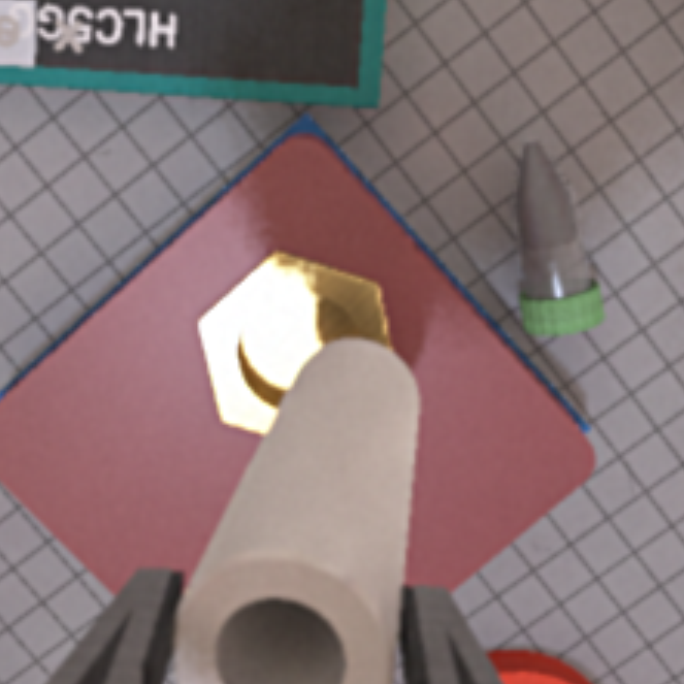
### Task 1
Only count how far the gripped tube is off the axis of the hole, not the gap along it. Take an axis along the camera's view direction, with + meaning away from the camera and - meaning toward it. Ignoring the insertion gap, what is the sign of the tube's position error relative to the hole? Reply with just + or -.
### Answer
+

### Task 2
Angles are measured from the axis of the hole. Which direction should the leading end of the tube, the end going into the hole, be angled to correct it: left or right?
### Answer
left

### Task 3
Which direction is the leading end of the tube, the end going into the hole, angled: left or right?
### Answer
right

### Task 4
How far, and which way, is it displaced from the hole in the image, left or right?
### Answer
11.1 mm right

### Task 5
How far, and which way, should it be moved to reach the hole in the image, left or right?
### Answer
11.1 mm left
